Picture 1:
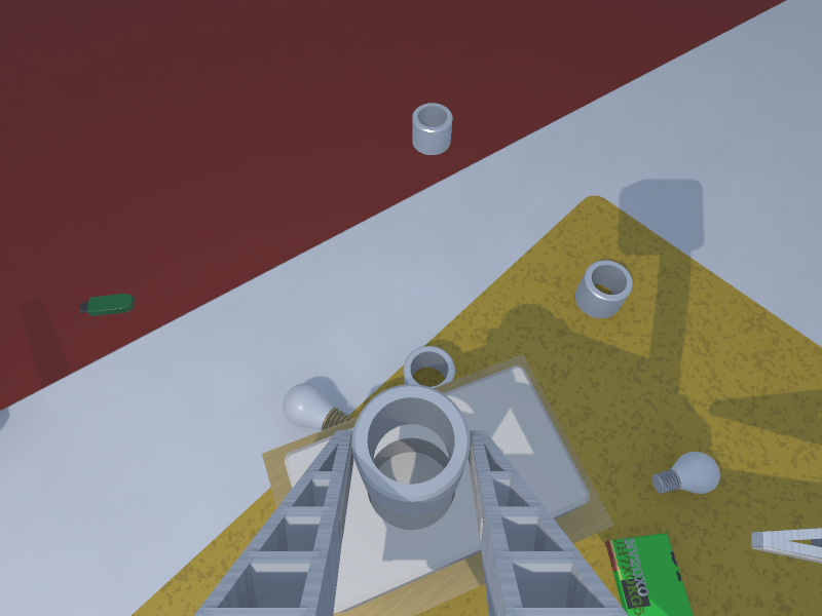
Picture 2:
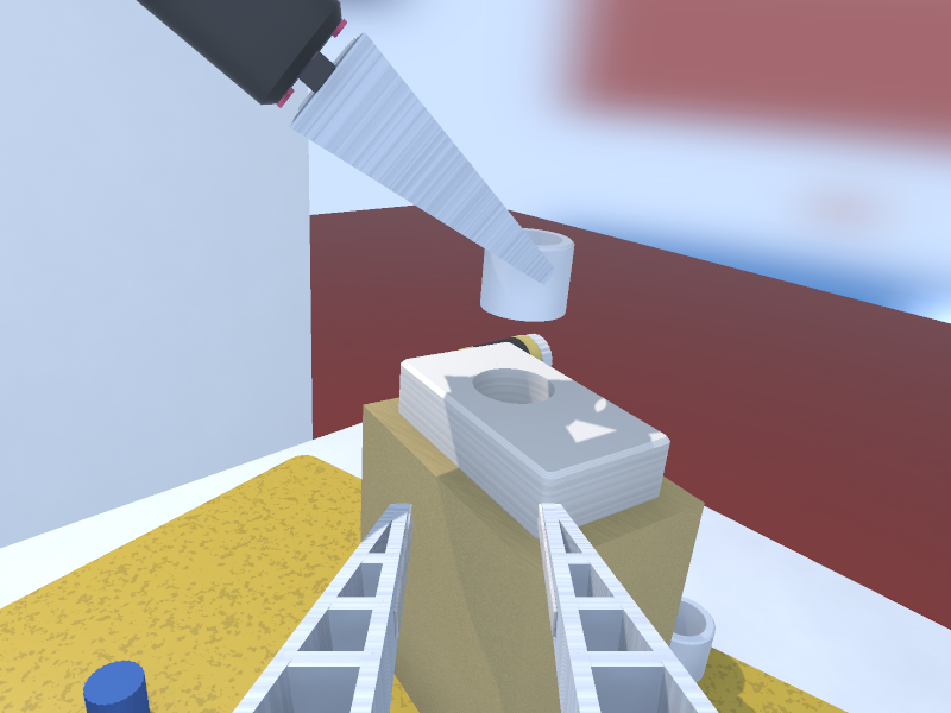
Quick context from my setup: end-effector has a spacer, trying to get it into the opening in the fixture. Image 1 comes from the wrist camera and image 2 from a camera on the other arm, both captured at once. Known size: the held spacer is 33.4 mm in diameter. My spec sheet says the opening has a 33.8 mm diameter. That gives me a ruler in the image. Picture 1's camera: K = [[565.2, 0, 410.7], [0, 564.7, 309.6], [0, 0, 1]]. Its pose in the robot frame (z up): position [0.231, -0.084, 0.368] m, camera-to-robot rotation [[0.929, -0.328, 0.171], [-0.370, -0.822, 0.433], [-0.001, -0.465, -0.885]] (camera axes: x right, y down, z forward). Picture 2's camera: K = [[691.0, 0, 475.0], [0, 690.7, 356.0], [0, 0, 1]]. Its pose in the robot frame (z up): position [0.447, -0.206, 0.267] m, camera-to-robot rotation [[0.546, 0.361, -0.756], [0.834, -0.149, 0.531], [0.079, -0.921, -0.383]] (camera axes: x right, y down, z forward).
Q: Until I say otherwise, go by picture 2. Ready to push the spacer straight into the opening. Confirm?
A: Yes. It's lined up and straight, so push it straight in.
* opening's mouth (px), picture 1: [411, 482]
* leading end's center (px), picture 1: [411, 461]
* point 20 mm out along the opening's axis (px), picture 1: [411, 470]
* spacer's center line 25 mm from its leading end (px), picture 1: [411, 441]
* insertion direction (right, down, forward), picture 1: [0.00, 0.47, 0.89]
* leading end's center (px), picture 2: [522, 306]
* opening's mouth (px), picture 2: [513, 385]
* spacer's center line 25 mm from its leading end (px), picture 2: [529, 243]
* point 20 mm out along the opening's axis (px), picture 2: [518, 339]
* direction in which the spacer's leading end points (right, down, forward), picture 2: [-0.08, 0.92, 0.38]
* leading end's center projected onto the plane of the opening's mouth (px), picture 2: [514, 385]
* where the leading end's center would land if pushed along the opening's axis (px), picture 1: [411, 481]
